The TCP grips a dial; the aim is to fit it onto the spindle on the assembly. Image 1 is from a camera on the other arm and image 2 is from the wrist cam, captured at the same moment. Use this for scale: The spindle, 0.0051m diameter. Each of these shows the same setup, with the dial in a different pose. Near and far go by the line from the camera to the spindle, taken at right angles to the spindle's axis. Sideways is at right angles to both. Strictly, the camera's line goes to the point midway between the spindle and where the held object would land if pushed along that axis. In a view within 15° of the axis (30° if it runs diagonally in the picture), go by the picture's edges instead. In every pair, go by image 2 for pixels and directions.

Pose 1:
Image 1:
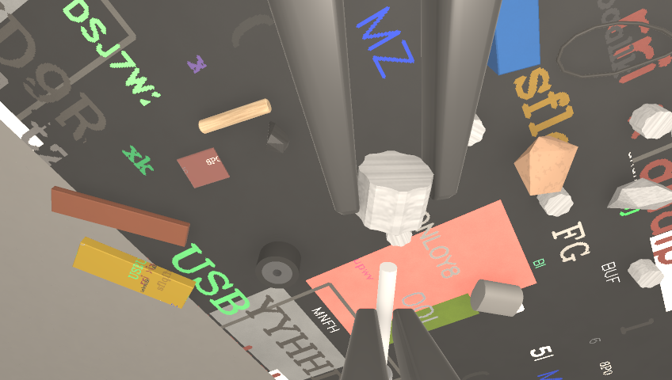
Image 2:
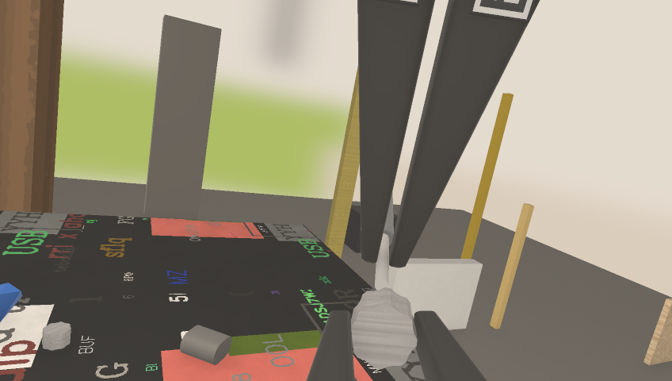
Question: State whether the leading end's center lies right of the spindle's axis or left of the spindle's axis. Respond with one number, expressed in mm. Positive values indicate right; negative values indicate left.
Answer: 1
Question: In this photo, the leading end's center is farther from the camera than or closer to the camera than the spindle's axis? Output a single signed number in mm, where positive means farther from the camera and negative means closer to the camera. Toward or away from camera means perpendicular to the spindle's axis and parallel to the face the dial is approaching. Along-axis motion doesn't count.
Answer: 1
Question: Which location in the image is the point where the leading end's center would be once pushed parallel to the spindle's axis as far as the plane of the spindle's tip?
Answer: (384, 288)

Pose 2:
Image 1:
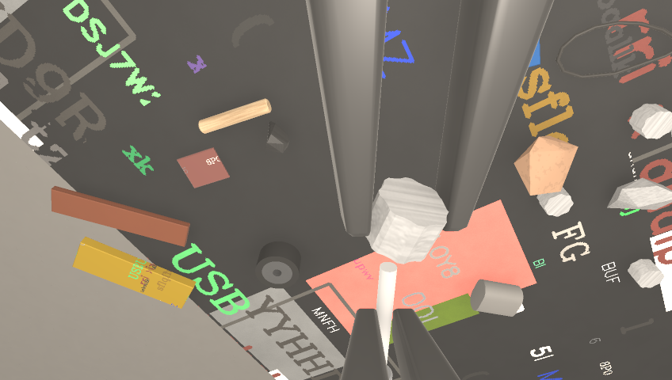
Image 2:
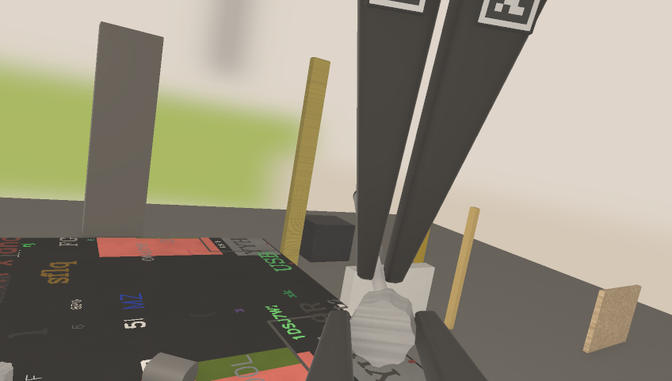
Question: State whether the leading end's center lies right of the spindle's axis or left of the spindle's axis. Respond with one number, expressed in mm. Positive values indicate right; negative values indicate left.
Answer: 0
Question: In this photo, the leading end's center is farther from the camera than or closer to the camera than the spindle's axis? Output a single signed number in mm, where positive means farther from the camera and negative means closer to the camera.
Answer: -1
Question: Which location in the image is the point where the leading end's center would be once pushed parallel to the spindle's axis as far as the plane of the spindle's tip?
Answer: (381, 300)

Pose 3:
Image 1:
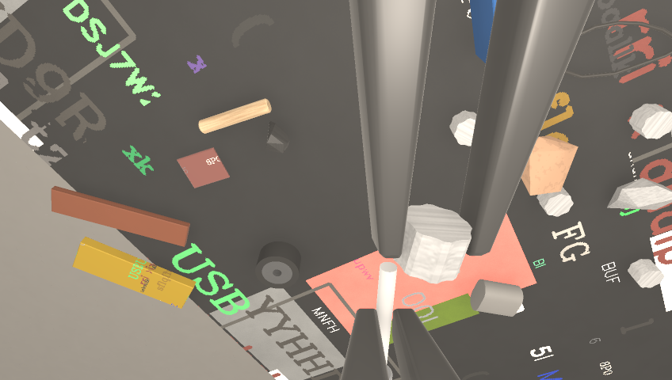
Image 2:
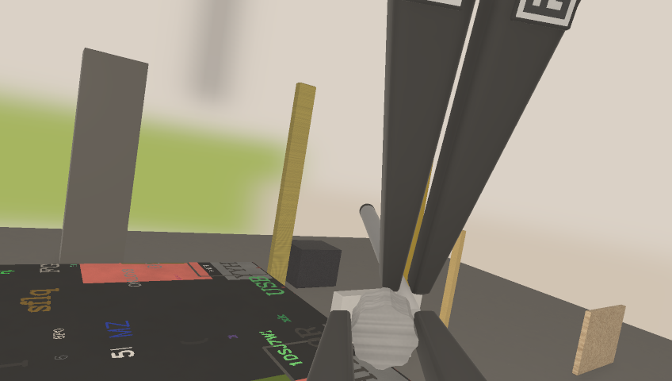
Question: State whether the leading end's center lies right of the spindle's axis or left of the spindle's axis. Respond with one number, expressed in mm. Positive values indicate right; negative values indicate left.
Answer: -10
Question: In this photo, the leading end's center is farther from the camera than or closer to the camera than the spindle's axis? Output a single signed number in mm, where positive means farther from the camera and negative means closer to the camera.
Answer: -5
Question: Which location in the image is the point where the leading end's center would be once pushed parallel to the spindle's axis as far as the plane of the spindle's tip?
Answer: (381, 314)
